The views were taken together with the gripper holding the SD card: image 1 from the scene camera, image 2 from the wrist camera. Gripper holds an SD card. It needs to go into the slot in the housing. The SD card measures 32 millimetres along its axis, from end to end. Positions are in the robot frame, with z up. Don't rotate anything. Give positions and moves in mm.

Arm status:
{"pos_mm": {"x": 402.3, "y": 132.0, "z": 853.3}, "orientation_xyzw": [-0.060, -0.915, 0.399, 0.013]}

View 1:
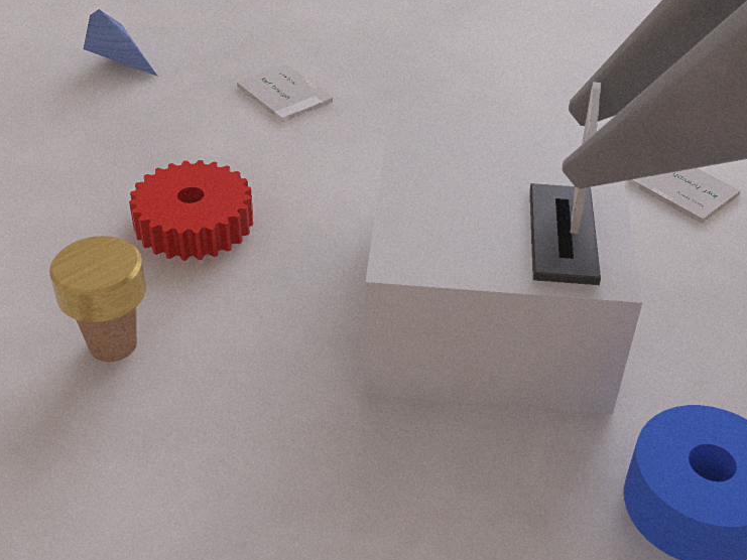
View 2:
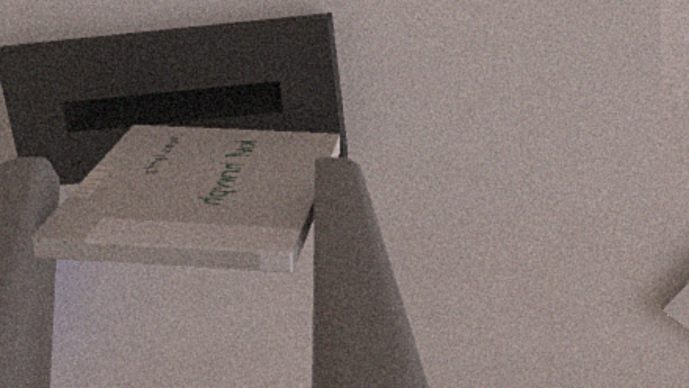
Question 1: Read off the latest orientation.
[-0.060, -0.915, 0.399, 0.013]

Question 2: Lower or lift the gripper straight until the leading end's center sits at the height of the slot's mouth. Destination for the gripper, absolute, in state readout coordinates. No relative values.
{"x": 402.3, "y": 132.0, "z": 850.4}

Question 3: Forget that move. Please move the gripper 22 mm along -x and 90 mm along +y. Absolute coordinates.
{"x": 380.3, "y": 222.0, "z": 853.3}
